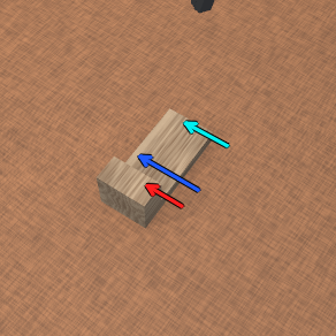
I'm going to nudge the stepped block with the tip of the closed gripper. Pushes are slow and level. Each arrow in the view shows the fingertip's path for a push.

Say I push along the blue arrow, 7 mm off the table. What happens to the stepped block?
It slides, and turns counterclockwise by about 50° (seen from above).
